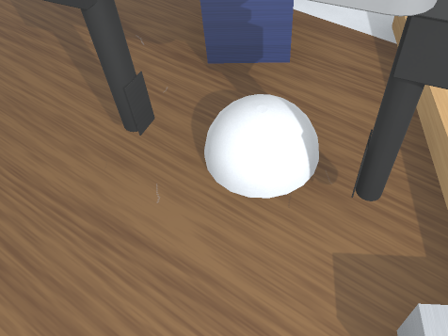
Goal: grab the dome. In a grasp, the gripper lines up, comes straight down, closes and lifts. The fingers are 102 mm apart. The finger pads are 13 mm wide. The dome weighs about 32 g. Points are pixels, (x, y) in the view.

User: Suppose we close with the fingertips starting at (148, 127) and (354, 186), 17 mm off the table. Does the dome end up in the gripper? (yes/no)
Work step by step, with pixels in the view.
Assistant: Way in: clear.
The fingers overlap it by 10 mm from their tips.
They meet a corner or a slope.
That's too steep for friction to hold.
Answer: no
